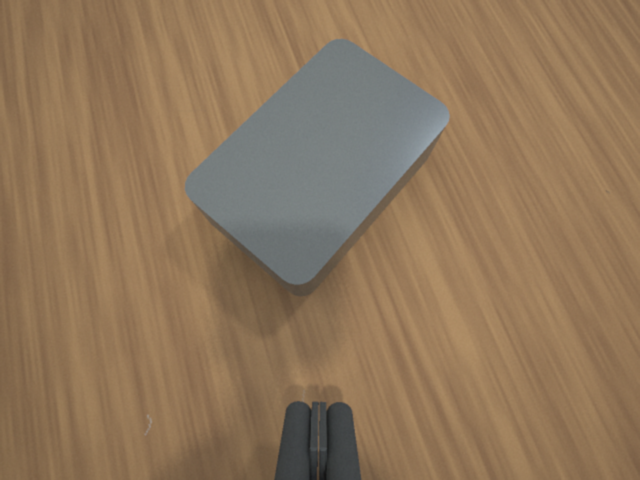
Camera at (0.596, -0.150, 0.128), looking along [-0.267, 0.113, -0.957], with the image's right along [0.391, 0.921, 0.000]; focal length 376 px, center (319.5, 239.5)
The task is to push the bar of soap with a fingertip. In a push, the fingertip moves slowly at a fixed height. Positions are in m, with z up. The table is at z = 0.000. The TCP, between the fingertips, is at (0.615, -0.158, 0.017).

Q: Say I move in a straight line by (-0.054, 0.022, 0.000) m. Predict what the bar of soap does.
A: It slides, and turns clockwise by about 5° (seen from above).
